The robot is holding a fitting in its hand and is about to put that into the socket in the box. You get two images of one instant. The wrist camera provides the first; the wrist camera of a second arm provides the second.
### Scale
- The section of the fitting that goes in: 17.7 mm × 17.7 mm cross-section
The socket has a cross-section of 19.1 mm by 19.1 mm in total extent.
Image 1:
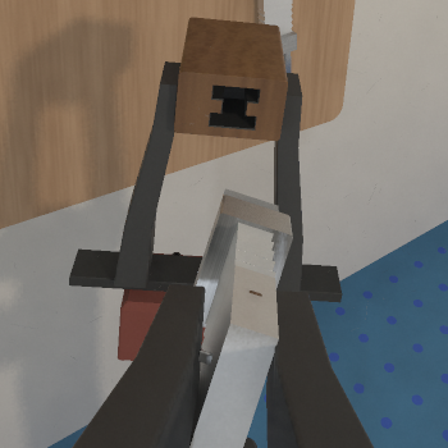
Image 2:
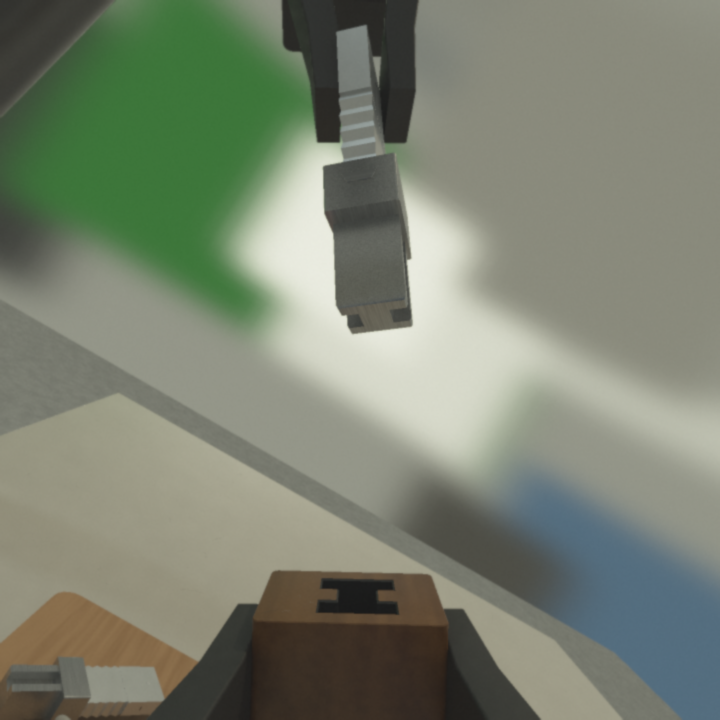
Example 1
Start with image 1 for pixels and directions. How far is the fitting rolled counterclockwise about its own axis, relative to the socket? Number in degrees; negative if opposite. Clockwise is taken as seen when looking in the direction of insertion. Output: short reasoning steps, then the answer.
Across its tip, its midline runs from (217, 214) to (268, 230)
Matched to the socket, that would run from (216, 219) to (269, 225)
So it's rolled about 12° clockwise
Final answer: -12
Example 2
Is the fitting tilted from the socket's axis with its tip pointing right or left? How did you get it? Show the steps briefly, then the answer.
Tip at (243, 222)
50 mm back along its center line: (238, 297)
If it were straight, that would be at (244, 361)
The difference has a component of 6.6 px left
At about 4.11 px/mm, that's 6.6 / 4.11 = 1.6 mm
Its tail end leans asin(1.6 / 50) = 2° that way, so its tip points right
Final answer: right
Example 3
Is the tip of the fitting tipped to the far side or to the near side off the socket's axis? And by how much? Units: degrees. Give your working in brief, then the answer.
If it were straight, the fitting would be seen about 40° from end-on
It's seen about 20° from end-on
Its tail end leans 40 - 20 = 20° to the near side, so its tip points to the far side
Final answer: 20° to the far side
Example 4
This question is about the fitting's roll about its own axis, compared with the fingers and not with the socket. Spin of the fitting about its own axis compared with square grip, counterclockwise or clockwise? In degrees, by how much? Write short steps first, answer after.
Across its tip, its midline runs from (217, 214) to (268, 230)
Square in the fingers, that would run from (216, 221) to (269, 224)
So it's rolled about 14° clockwise
Final answer: 14° clockwise
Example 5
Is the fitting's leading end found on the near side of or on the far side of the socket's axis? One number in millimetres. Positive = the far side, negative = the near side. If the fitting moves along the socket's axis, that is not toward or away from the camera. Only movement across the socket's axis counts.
-0.7
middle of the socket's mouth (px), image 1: (234, 108)
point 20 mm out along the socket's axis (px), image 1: (233, 134)
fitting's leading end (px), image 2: (376, 318)
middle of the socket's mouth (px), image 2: (357, 595)
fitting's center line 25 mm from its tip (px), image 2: (371, 237)
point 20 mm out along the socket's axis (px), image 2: (359, 517)
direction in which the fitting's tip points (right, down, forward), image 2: [0.05, 0.94, -0.35]
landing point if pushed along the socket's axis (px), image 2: (369, 593)
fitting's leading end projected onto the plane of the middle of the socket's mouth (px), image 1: (241, 106)
